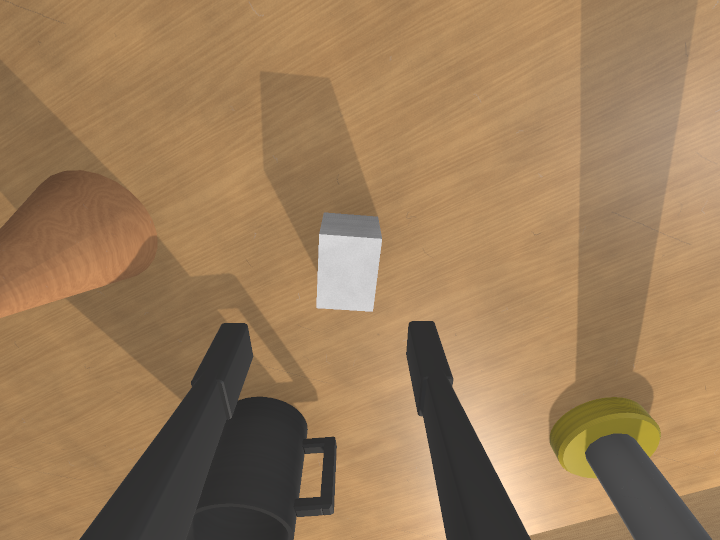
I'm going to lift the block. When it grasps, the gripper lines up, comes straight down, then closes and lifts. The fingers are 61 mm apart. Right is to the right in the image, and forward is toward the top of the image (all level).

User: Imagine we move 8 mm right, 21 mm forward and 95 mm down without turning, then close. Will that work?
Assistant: No

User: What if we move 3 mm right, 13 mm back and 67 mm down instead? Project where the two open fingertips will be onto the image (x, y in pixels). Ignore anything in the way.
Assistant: (287, 284) and (394, 283)

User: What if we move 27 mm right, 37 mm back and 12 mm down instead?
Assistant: (327, 386) and (456, 385)

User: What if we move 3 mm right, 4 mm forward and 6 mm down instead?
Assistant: (261, 323) and (413, 322)

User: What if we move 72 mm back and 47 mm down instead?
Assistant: (287, 384) and (389, 383)

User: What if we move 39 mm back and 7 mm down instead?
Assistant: (267, 397) and (399, 395)

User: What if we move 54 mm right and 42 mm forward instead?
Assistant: (394, 239) and (573, 237)

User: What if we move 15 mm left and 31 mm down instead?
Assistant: (235, 297) and (366, 296)

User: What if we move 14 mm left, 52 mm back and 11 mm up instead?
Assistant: (229, 453) and (371, 451)
